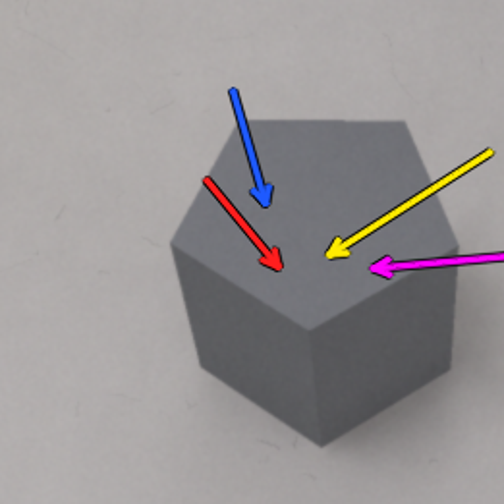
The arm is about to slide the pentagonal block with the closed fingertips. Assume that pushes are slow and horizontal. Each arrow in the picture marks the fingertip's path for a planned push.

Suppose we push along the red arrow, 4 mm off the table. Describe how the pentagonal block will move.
It slides along with almost no turn.
